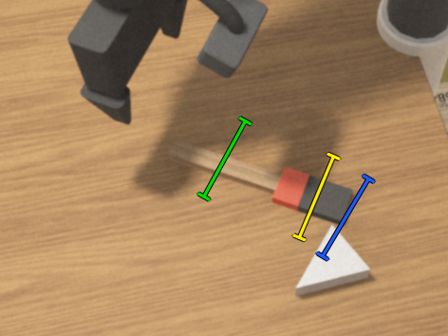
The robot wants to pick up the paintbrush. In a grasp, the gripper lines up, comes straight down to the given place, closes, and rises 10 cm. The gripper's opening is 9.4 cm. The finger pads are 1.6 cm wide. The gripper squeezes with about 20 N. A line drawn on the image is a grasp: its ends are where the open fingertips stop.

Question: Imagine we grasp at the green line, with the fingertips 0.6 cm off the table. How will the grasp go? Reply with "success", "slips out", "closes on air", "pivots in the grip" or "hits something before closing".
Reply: success
